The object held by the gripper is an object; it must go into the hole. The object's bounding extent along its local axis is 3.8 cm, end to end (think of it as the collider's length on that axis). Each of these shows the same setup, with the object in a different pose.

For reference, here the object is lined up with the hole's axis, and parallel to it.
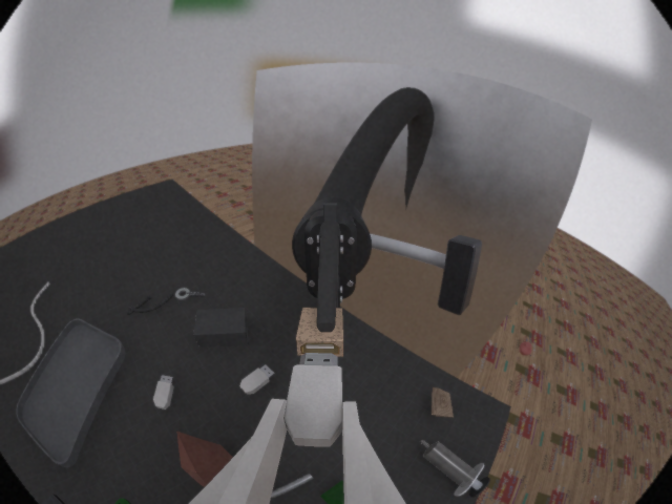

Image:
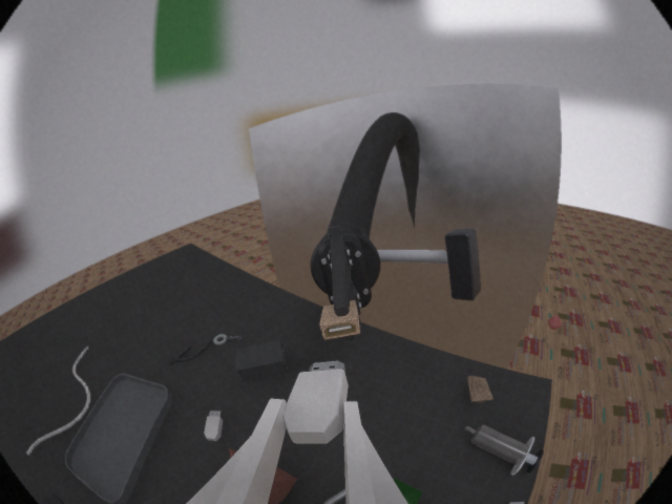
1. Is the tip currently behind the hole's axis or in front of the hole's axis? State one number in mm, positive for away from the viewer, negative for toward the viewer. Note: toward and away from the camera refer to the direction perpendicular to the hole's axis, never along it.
1.6

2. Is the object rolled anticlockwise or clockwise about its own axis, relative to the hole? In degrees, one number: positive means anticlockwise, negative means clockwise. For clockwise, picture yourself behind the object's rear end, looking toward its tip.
-0.8

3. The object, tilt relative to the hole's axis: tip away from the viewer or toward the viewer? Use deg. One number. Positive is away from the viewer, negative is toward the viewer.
1.7

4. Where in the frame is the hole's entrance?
(340, 329)

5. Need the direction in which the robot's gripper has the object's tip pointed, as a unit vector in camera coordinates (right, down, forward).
[0.11, -0.11, 0.99]

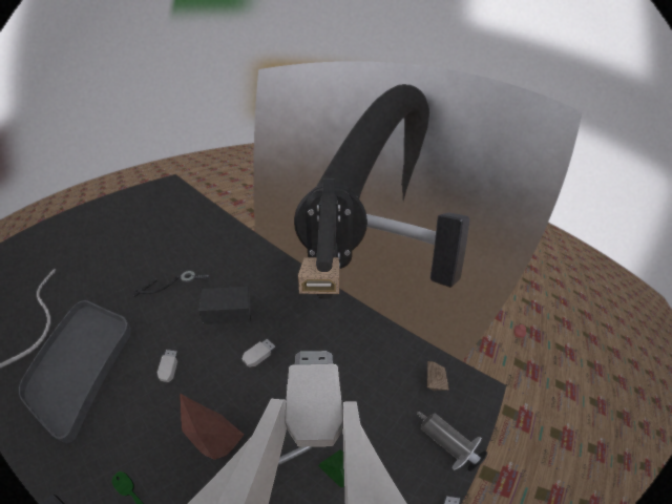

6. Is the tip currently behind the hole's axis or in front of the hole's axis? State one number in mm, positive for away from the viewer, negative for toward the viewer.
14.9

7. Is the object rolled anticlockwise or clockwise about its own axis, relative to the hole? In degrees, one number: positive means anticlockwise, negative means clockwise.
0.0

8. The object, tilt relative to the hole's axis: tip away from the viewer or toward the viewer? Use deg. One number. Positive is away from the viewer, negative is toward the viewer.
-2.0

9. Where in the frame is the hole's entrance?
(318, 285)

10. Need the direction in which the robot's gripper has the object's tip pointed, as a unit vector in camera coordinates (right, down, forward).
[-0.07, -0.34, 0.94]

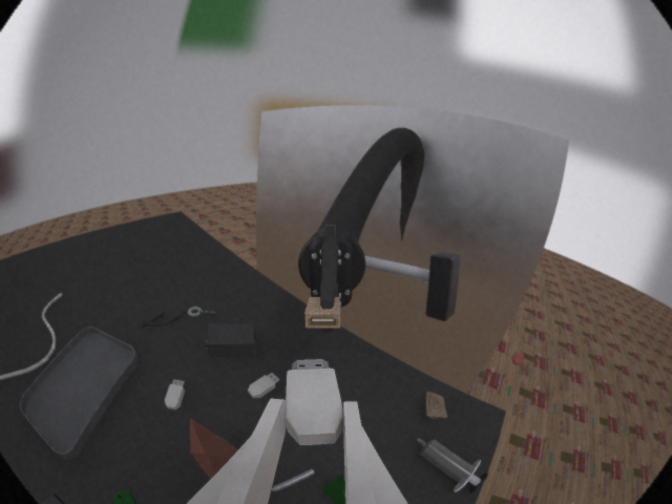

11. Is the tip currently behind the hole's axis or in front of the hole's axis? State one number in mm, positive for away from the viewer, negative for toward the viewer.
0.6

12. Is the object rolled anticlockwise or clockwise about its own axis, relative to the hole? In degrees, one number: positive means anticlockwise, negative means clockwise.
-0.6

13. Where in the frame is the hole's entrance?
(322, 320)

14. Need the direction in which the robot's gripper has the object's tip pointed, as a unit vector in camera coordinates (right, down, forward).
[-0.14, -0.16, 0.98]

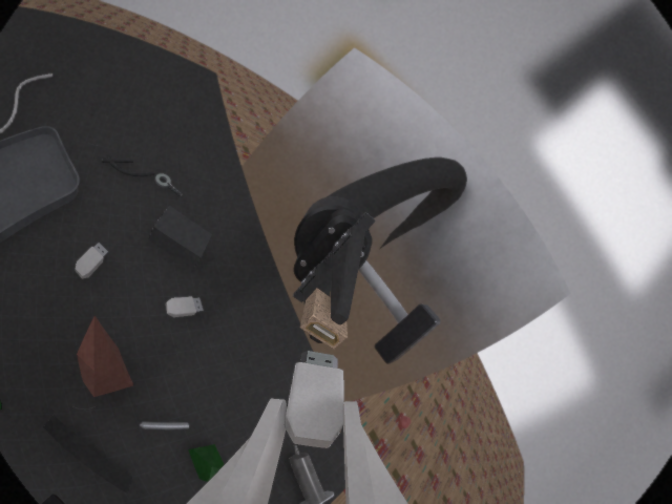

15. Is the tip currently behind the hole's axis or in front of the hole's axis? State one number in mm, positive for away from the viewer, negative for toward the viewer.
1.4

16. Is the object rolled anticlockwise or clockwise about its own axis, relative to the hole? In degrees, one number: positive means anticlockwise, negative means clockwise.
27.6

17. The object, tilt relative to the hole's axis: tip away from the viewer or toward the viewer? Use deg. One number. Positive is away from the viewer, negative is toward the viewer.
-0.3

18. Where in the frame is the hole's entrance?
(323, 333)

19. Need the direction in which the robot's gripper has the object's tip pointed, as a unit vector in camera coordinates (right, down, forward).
[0.01, -0.31, 0.95]

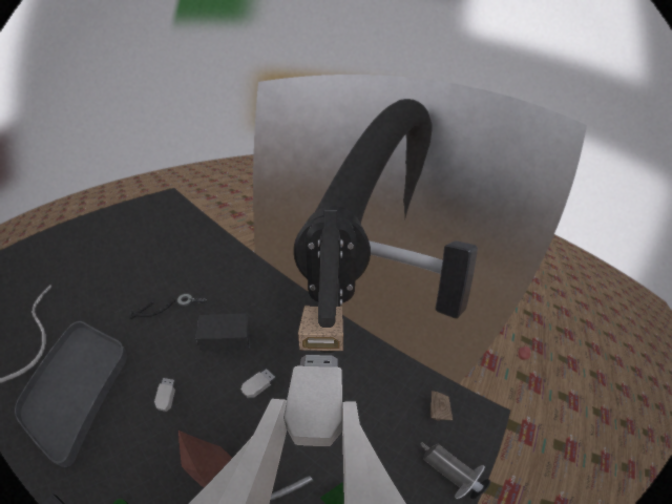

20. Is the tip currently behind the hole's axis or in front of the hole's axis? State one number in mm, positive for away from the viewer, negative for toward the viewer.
0.0

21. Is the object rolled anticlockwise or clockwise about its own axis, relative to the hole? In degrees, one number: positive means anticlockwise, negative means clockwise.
0.0

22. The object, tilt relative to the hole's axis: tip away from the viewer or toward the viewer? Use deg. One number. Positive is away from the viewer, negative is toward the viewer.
0.1

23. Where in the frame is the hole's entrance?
(320, 342)

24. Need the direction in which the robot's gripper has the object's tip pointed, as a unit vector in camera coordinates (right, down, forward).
[0.00, -0.25, 0.97]

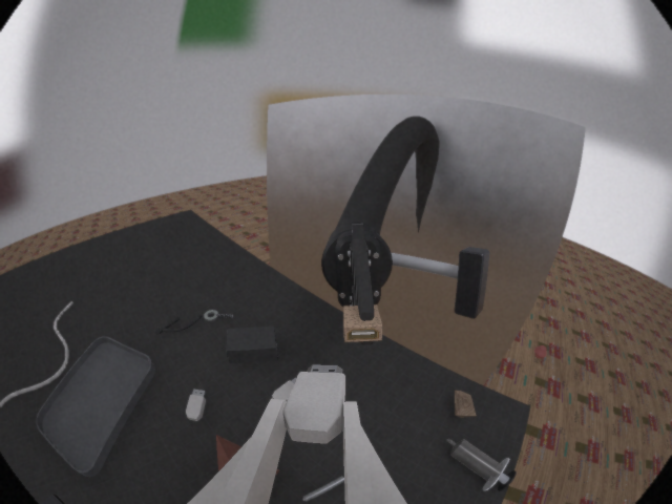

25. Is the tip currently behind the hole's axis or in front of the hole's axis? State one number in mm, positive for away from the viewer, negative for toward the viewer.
0.8

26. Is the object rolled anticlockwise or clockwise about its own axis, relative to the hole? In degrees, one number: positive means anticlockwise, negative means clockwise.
-0.5

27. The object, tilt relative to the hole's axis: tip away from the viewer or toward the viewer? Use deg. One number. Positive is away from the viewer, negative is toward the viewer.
8.0

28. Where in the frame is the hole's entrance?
(363, 334)

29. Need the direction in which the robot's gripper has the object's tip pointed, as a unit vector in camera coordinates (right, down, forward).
[0.08, -0.04, 1.00]

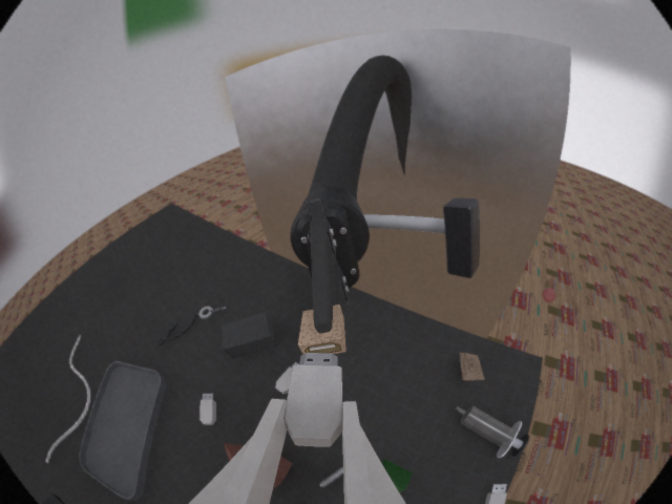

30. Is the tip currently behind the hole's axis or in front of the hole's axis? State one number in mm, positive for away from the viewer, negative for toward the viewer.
-5.2

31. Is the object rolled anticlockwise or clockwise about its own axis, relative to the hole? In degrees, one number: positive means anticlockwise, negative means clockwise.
-13.7

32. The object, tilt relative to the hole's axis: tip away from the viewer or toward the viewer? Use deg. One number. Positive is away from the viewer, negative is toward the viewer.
4.7

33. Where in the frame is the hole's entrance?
(322, 349)

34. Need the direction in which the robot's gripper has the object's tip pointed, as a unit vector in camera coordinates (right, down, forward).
[0.00, -0.30, 0.95]
